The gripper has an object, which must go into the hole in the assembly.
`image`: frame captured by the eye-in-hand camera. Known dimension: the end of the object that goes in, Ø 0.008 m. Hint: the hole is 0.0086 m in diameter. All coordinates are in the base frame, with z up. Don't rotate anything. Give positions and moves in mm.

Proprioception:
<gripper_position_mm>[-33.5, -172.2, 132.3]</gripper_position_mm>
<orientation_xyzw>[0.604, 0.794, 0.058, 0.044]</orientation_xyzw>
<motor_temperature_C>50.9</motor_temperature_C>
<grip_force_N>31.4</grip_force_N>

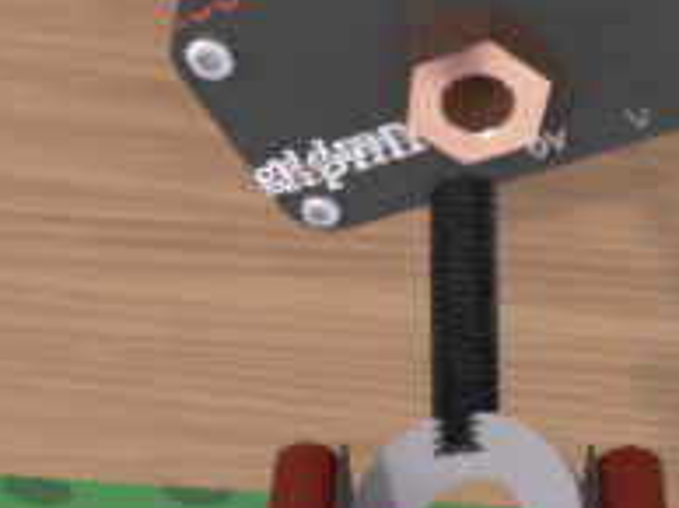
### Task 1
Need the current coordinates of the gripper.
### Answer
[-33.5, -172.2, 132.3]
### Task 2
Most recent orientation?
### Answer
[0.604, 0.794, 0.058, 0.044]
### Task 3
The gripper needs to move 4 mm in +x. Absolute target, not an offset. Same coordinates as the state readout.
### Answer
[-29.5, -172.2, 132.3]
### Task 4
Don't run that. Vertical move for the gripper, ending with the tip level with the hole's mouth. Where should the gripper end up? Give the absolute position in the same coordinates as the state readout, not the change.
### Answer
[-33.5, -172.2, 120.7]
